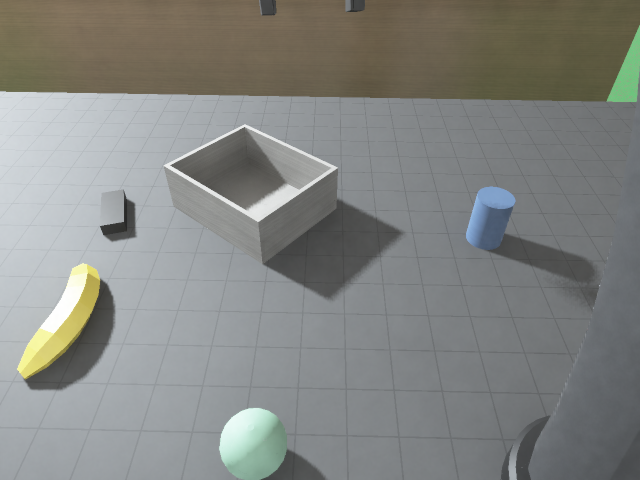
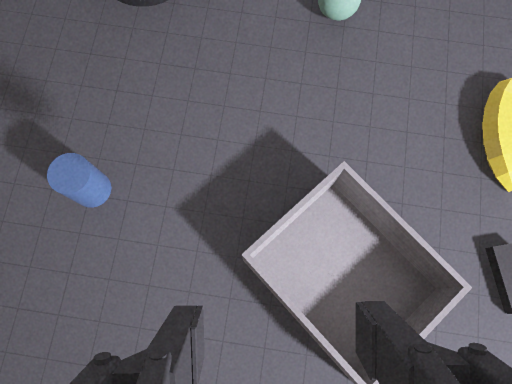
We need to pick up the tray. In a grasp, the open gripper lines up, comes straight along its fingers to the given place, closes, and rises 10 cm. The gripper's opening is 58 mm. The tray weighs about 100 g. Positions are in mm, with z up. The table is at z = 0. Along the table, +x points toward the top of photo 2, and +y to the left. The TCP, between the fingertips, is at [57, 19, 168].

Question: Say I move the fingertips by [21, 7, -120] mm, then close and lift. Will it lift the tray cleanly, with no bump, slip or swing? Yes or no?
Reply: No

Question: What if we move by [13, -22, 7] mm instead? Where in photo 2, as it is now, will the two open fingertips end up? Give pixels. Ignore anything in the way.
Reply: [260, 294] and [415, 291]

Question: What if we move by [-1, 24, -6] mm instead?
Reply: [146, 331] and [292, 328]

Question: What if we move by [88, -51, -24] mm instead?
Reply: [319, 137] and [437, 135]

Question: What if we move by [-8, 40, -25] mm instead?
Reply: [118, 344] and [251, 341]

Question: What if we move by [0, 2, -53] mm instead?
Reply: [212, 322] and [326, 319]

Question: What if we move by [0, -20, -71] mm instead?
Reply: [255, 320] and [360, 318]

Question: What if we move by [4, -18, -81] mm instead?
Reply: [252, 312] and [353, 309]
